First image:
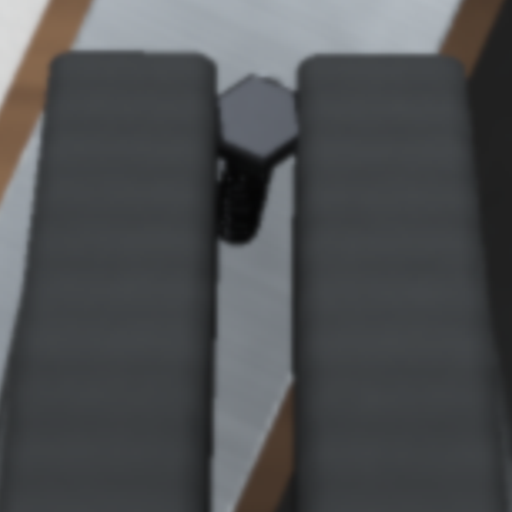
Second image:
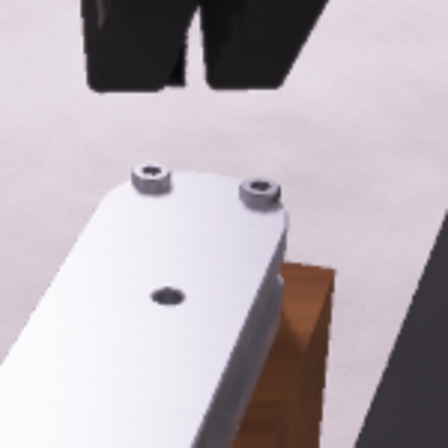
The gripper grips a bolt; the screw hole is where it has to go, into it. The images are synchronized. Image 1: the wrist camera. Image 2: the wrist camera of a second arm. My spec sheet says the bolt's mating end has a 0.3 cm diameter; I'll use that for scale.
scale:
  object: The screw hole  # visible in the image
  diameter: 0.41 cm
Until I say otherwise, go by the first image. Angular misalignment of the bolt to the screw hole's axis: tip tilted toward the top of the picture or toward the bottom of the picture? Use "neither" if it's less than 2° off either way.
Down

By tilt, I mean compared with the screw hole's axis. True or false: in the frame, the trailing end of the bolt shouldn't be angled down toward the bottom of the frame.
False

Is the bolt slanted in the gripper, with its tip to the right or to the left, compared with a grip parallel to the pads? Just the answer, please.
Left

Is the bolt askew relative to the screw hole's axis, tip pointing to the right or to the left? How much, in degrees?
6° left

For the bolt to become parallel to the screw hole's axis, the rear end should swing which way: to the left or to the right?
Left

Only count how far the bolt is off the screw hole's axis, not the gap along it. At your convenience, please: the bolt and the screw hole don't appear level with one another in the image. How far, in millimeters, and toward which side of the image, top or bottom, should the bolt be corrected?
Toward the top, 4 mm

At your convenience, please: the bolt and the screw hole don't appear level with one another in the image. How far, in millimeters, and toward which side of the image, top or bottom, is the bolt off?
Toward the bottom, 4 mm
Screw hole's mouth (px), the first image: (262, 102)
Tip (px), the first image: (236, 224)
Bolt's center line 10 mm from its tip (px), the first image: (248, 165)
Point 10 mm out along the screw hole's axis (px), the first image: (259, 119)
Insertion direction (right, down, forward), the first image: [0.02, 0.05, 1.00]
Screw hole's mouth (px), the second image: (168, 296)
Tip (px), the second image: (174, 86)
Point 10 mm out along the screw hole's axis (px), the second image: (170, 226)
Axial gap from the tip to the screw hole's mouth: 30 mm
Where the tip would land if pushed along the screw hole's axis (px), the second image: (167, 312)
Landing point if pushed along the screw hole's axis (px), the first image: (251, 152)
